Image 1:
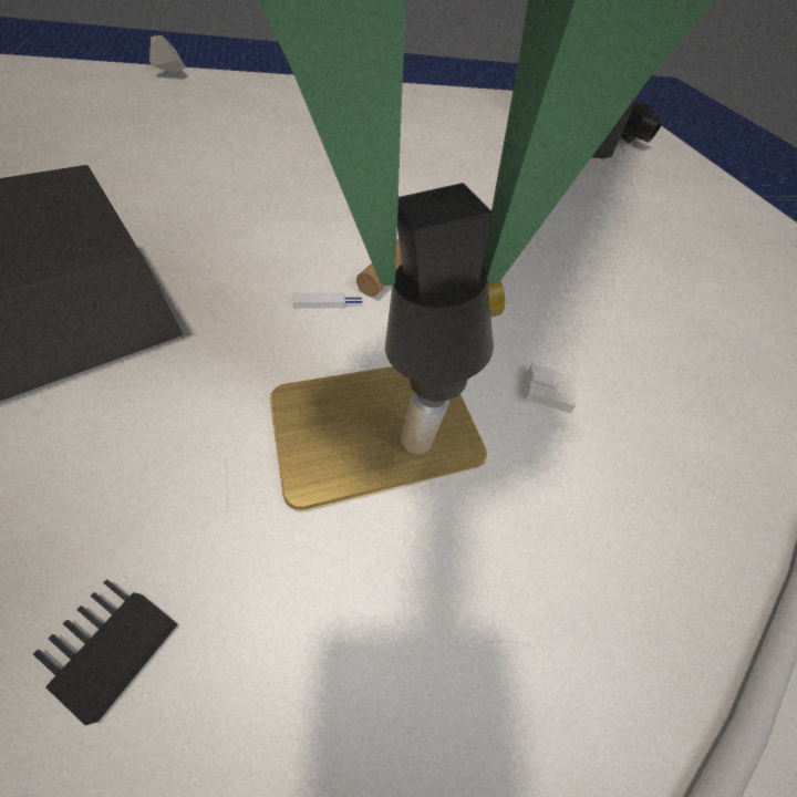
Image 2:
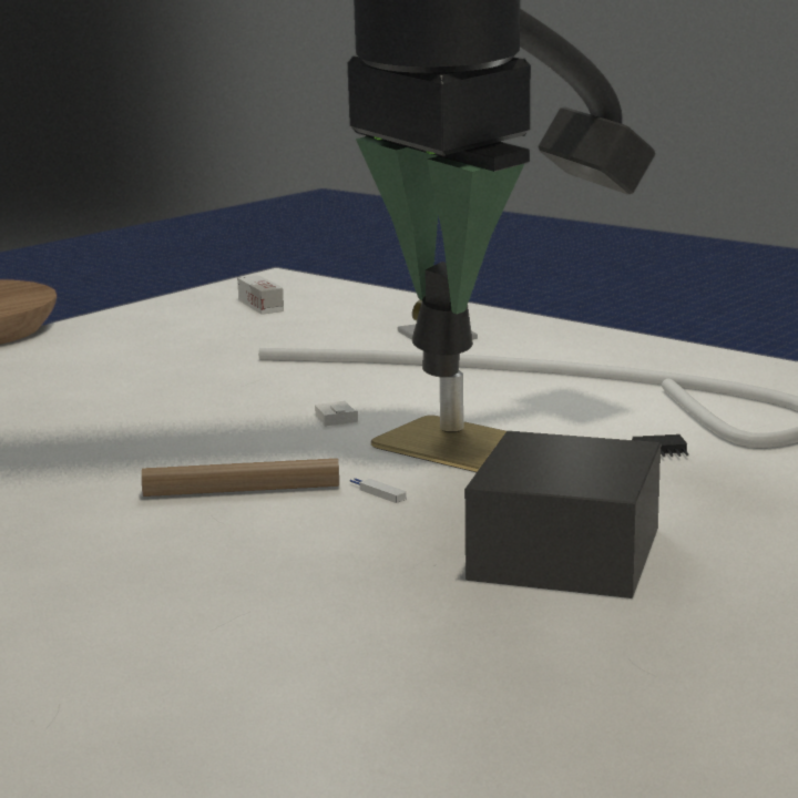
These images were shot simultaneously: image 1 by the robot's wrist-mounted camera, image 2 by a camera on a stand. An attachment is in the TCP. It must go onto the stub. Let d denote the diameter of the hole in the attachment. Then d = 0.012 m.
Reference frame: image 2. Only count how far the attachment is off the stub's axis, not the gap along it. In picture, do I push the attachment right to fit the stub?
Yes
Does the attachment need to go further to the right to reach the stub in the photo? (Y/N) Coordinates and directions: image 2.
Y
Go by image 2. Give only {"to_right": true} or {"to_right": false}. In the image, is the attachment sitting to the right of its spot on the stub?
{"to_right": false}
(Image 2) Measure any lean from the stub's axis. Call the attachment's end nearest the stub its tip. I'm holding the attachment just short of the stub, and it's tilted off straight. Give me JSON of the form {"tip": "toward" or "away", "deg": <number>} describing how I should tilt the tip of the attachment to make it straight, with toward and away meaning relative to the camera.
{"tip": "toward", "deg": 11}
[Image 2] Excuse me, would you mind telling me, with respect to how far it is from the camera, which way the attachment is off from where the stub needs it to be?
Too near the camera
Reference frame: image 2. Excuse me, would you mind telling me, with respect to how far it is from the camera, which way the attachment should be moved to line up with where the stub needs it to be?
Farther from the camera
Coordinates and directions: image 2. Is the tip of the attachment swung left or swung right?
It's swung left.
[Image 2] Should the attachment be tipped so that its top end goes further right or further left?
left
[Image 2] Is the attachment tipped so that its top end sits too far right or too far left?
right
